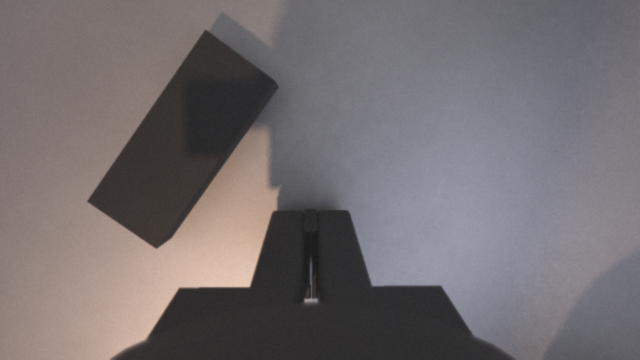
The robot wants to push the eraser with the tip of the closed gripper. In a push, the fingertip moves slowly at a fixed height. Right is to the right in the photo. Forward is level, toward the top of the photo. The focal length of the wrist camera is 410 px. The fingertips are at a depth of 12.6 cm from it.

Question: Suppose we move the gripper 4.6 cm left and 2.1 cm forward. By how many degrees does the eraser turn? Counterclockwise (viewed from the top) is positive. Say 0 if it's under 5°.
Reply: -44

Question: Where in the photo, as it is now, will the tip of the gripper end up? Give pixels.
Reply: (158, 170)

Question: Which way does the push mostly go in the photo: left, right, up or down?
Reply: left

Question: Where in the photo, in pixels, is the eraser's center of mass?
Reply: (187, 141)

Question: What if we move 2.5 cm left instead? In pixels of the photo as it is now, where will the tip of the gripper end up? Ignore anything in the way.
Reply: (227, 239)

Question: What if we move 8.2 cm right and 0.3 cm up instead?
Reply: (580, 239)

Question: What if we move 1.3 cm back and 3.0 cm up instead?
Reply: (311, 322)

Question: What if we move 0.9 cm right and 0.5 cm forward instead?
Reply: (340, 224)
